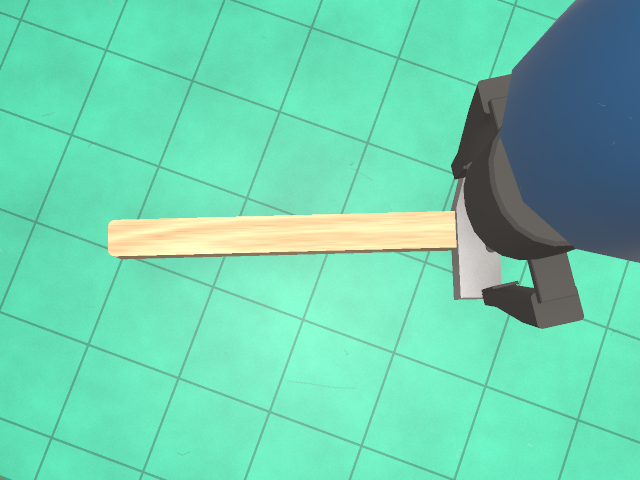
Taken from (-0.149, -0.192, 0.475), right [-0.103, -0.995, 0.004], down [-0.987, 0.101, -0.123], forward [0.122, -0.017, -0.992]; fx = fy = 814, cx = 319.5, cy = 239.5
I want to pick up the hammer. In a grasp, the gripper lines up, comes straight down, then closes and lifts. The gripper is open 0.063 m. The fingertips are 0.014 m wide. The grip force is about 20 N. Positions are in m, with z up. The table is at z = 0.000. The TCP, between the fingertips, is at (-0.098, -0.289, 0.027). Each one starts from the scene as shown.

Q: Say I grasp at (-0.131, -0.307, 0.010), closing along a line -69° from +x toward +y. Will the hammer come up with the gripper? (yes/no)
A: no

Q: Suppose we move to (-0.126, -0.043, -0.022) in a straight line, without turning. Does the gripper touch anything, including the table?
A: Yes.

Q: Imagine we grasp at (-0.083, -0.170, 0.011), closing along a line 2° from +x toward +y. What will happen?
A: It swings in the fingers, since they grip too far from its center of mass.
